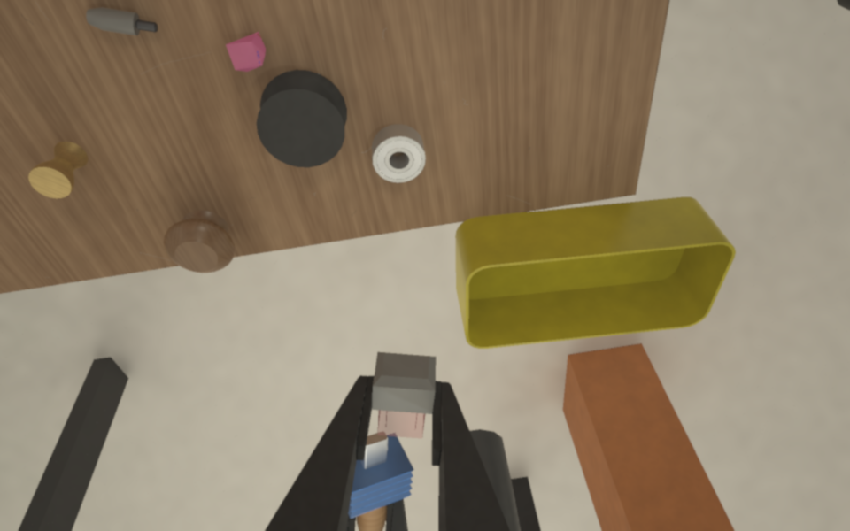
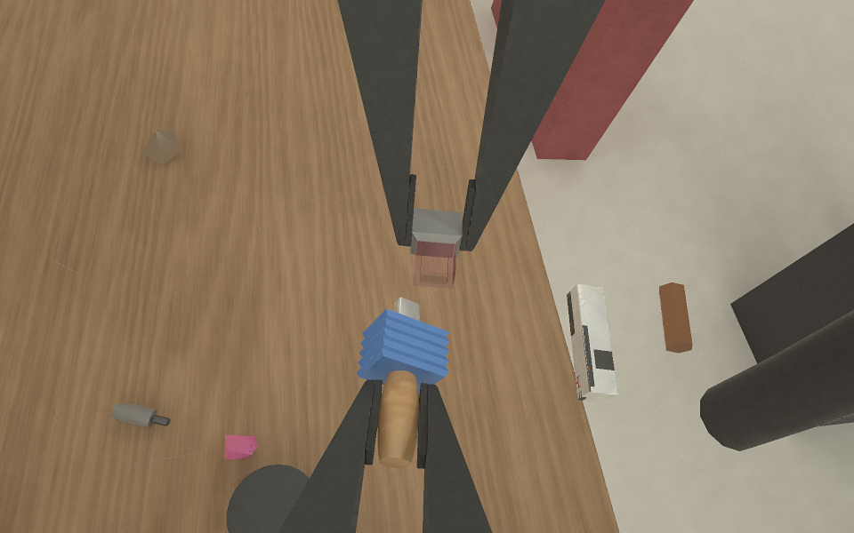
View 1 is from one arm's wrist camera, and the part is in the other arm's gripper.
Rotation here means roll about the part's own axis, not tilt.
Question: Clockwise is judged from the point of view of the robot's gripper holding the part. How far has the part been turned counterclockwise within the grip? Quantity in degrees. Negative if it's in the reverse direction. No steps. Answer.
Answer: -27
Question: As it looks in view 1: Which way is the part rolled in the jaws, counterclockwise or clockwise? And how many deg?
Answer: Counterclockwise, 27°
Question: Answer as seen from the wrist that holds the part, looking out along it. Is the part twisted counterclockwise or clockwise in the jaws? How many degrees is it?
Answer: Clockwise, 27°
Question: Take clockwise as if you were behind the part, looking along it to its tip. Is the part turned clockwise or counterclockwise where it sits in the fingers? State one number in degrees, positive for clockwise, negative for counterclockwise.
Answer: 27
